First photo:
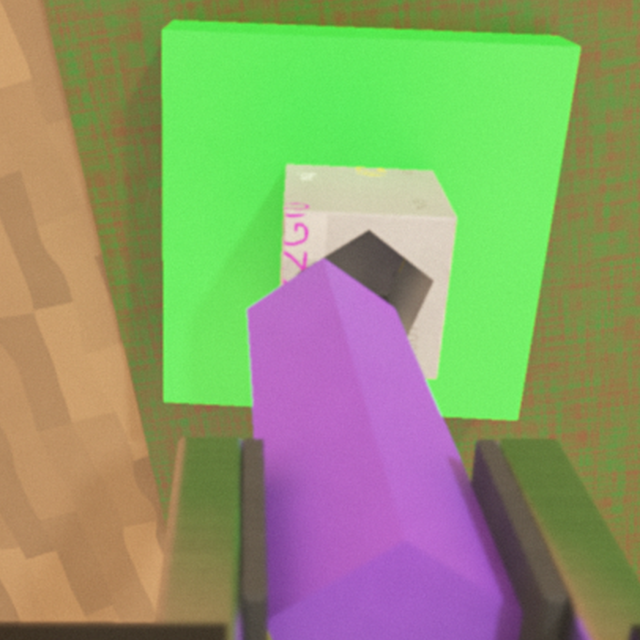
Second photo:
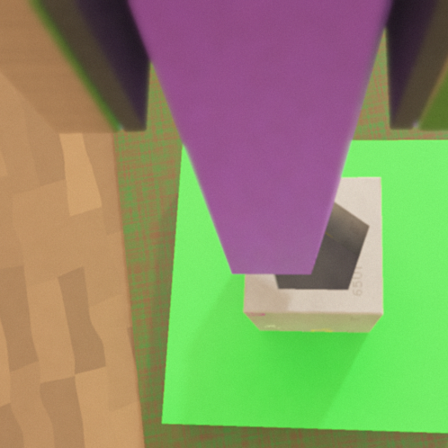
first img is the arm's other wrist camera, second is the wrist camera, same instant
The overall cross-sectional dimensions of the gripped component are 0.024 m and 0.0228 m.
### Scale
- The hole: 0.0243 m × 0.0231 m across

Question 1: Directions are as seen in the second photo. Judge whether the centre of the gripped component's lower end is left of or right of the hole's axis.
Left

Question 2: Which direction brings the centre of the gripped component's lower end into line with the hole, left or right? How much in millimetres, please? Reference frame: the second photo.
7.8 mm right

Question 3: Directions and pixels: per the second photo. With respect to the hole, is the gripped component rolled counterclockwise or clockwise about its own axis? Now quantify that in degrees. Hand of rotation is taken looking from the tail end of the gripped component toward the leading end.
1° counterclockwise
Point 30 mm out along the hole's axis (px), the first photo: (374, 372)
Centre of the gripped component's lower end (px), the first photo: (319, 330)
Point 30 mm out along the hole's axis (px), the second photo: (311, 192)
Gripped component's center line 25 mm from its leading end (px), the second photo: (269, 169)
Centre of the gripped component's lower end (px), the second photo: (271, 222)
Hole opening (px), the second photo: (313, 243)
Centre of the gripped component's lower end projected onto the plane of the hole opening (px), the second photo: (277, 243)

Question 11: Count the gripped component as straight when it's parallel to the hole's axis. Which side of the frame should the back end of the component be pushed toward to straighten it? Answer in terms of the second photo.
Left

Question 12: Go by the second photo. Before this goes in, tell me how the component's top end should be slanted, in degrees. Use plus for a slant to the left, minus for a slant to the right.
+4°
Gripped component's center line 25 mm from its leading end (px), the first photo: (336, 402)
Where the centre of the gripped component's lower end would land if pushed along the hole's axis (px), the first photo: (318, 297)
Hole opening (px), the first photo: (363, 298)
